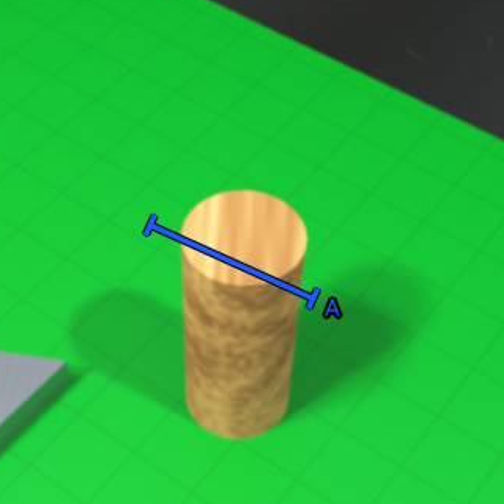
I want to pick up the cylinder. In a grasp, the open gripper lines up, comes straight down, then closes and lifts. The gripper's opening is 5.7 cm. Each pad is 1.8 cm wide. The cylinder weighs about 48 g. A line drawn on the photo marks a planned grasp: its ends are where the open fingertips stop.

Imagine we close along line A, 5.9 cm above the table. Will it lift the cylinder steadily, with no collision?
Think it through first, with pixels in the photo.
Open fingertips: (150, 225) and (313, 298)
Way in: clear.
The fingers overlap it by 2.4 cm from their tips.
Width at the pads: 3.7 cm
Once gripped, the pads press on it head-on.
Weight: about 48 g
Center of mass: (240, 323), 0.8 cm horizontally from the middle of where it's gripped
The pads can hold that.
Answer: Yes.
